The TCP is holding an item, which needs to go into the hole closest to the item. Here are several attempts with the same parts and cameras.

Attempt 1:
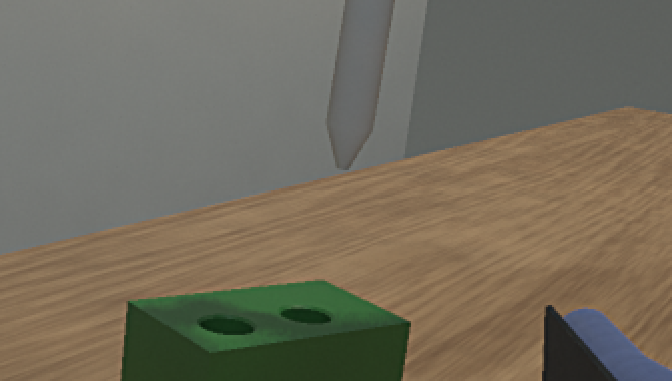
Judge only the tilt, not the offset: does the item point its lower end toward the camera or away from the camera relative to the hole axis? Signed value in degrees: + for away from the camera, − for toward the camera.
-3
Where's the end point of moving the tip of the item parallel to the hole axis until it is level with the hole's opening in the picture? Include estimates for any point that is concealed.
(322, 319)
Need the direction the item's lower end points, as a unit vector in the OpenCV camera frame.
[-0.16, 0.97, 0.20]

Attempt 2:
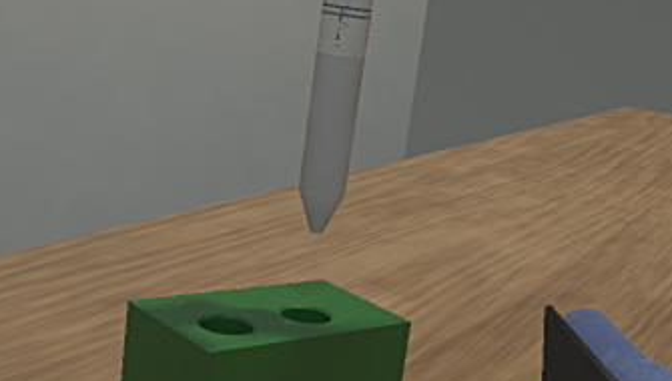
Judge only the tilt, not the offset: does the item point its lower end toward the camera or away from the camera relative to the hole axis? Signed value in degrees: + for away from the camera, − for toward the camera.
-1
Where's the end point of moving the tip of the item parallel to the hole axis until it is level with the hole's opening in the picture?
(305, 316)
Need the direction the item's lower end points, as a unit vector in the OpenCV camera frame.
[-0.14, 0.96, 0.24]

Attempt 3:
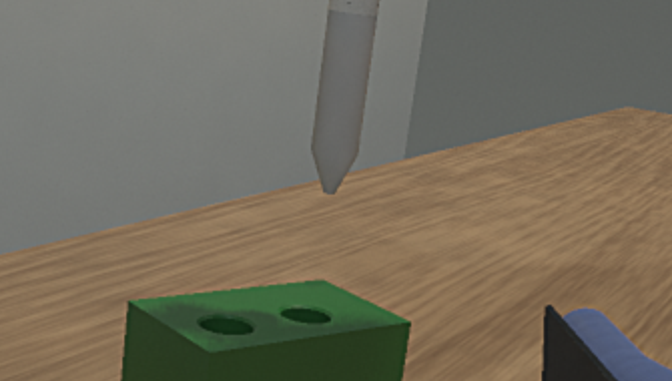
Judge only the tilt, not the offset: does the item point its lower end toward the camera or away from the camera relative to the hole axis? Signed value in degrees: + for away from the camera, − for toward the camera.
2
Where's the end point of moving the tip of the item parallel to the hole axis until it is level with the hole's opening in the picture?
(312, 317)
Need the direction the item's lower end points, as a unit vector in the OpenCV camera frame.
[-0.13, 0.95, 0.29]

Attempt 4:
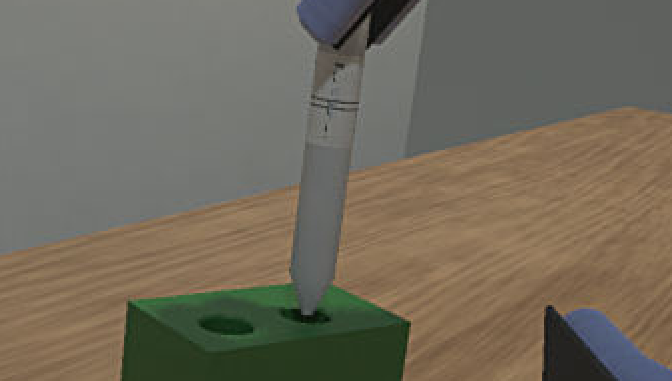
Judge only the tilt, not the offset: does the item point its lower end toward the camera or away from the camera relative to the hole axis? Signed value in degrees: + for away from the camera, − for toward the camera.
0
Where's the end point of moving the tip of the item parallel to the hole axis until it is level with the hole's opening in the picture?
(306, 313)
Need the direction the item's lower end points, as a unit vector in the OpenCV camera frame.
[-0.13, 0.96, 0.25]

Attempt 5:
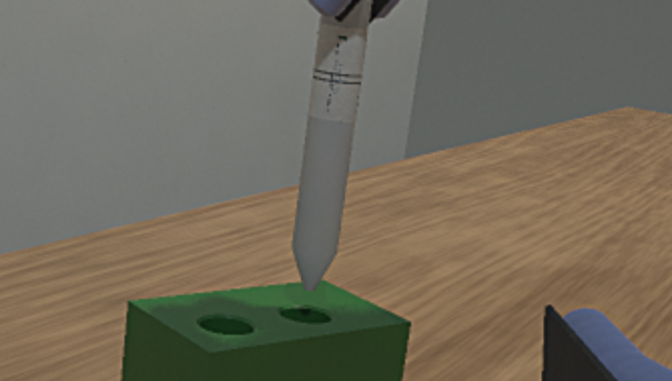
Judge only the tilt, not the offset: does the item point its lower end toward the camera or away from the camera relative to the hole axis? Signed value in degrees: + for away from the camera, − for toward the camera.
0
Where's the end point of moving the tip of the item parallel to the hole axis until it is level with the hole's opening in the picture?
(306, 313)
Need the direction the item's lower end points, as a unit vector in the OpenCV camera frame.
[-0.13, 0.96, 0.25]

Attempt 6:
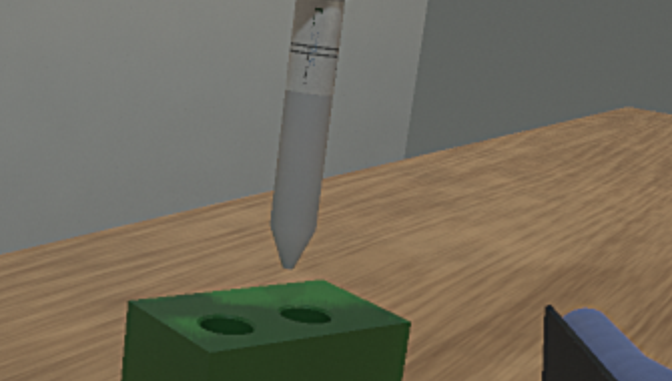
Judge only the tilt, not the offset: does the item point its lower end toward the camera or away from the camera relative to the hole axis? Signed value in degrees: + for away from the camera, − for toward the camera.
-3
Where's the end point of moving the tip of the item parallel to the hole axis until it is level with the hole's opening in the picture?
(282, 312)
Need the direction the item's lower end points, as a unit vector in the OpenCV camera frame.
[-0.13, 0.97, 0.20]

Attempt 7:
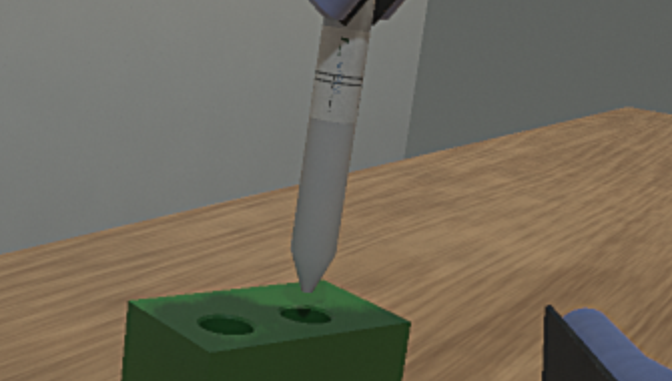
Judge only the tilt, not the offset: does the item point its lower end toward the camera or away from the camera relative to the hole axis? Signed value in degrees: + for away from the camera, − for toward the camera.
-2
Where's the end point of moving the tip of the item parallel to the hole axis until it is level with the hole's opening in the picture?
(304, 313)
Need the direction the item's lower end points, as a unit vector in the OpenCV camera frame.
[-0.15, 0.96, 0.22]
